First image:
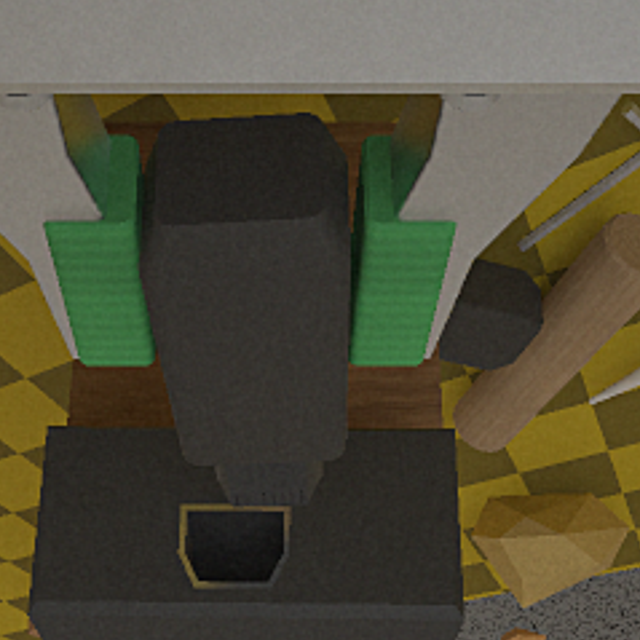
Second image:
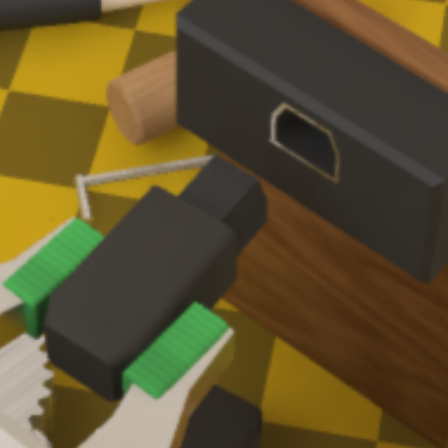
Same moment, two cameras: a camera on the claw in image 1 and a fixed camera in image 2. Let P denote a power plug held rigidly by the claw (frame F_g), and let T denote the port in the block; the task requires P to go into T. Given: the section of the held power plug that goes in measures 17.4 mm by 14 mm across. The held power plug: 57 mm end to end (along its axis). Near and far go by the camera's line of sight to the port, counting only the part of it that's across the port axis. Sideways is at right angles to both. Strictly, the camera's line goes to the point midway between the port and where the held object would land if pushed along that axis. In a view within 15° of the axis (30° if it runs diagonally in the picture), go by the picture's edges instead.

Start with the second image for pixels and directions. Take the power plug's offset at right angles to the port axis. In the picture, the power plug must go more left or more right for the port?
More right

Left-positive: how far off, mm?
4 mm

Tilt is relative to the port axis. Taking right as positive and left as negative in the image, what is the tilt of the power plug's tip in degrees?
-3°

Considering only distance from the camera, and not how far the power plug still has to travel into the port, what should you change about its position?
Move it closer to the camera

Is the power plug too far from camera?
Yes

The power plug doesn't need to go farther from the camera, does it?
No, it doesn't.
